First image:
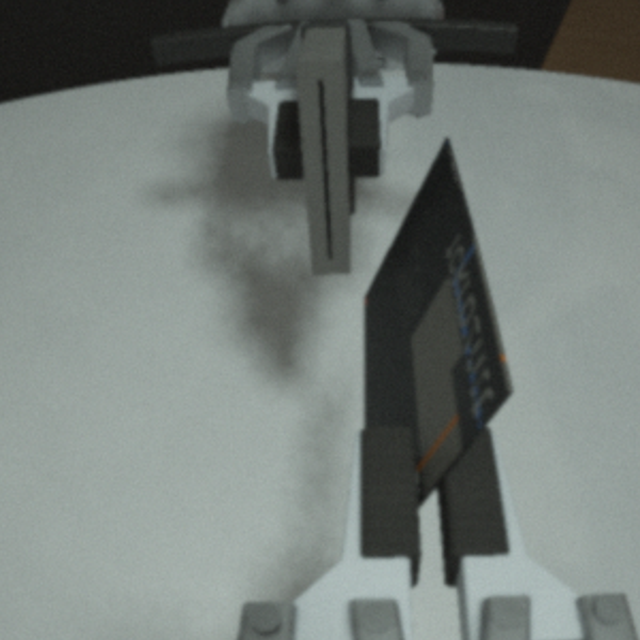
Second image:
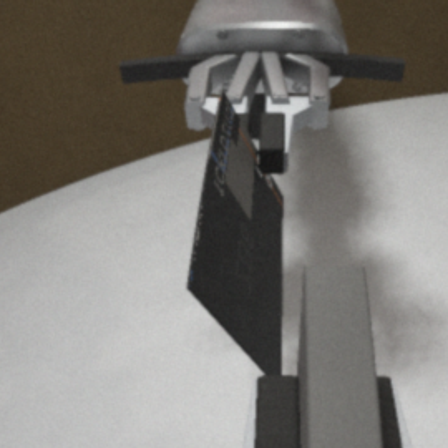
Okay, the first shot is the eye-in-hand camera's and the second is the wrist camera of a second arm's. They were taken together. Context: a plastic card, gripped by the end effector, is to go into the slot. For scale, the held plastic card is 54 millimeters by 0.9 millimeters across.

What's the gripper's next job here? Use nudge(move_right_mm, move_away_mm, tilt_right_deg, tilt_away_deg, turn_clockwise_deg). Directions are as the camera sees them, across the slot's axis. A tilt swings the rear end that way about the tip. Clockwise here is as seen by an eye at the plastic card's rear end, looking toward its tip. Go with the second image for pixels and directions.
nudge(19.7, -10.2, 0, 0, -22)
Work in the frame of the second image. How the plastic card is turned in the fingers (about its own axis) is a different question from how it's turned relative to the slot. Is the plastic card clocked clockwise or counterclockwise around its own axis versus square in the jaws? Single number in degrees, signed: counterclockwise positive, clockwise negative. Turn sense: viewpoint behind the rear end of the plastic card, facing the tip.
-22.1
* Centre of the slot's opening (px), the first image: (325, 176)
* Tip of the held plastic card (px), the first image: (402, 223)
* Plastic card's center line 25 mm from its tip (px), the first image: (408, 278)
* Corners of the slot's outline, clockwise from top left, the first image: (318, 83), (323, 83), (332, 257), (328, 257)
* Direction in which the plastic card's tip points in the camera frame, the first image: [0.00, -0.79, 0.61]
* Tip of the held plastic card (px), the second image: (241, 347)
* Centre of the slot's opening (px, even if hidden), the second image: (321, 355)
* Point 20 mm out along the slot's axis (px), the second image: (318, 287)
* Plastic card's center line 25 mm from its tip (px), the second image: (245, 272)
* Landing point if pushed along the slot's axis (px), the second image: (240, 375)
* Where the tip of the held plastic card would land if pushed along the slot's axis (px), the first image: (401, 208)
